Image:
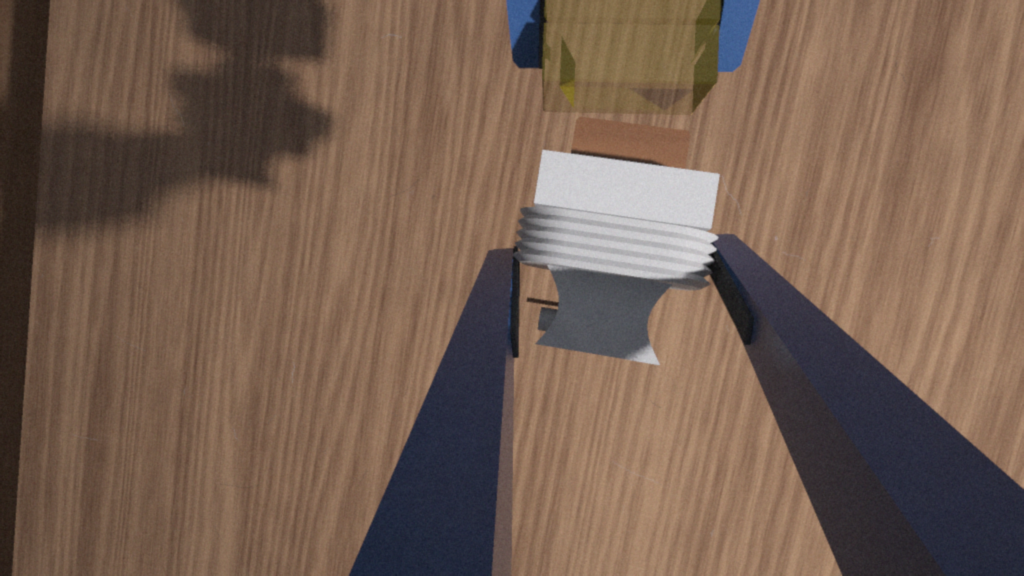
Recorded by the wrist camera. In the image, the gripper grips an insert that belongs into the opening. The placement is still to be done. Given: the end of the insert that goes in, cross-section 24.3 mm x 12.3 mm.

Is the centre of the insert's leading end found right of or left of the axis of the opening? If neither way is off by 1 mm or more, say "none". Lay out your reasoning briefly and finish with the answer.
Leading end at (630, 131), opening at (622, 99)
Gap along the axis ≈ 6.8 mm
Pushed straight in, it lands at (632, 100)
Its miss has a component of 9.7 px right
Scale that way ≈ 4.58 px/mm
Offset = 9.7 / 4.58 = 2.1 mm
Answer: right
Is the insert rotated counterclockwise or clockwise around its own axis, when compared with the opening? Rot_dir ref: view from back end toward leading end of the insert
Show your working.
Across its leading end, its midline runs from (580, 124) to (682, 137)
Matched to the opening, that would run from (580, 123) to (681, 138)
So it's rolled about 2° counterclockwise
Answer: counterclockwise
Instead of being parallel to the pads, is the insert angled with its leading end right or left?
right
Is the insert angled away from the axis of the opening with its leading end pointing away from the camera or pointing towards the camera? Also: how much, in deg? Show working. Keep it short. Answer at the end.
If it were straight, the insert would be seen about 75° from end-on
It's seen about 74° from end-on
Its back end leans 75 - 74 = 1° towards the camera, so its leading end points away from the camera
Answer: 1 degree away
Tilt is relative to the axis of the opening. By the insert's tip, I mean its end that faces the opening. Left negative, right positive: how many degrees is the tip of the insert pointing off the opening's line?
7°
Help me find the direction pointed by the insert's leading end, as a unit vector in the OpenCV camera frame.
[0.16, -0.99, 0.02]
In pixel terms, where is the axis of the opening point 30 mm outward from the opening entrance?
(617, 234)
